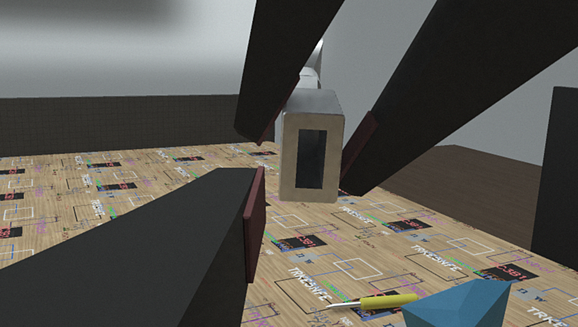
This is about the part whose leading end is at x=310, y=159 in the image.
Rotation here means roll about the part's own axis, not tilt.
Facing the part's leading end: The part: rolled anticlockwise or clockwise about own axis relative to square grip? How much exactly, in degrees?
anticlockwise, 27.2 degrees
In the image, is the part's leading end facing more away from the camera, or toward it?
toward
